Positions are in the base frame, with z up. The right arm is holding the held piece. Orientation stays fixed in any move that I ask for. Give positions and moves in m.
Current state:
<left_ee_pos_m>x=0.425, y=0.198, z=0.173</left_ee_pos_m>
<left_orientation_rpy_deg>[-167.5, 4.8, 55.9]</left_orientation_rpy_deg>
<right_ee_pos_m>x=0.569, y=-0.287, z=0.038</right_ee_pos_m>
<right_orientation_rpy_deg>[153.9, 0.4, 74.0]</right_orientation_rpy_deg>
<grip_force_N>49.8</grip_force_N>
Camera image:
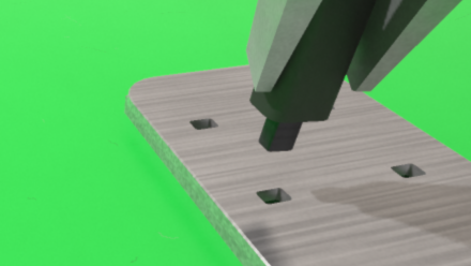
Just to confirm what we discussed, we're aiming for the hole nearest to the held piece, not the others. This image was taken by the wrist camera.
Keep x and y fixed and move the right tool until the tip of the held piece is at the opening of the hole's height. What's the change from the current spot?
x=0.000, y=0.000, z=-0.012
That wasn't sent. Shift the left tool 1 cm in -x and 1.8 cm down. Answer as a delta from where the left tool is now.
x=-0.010, y=0.000, z=-0.018
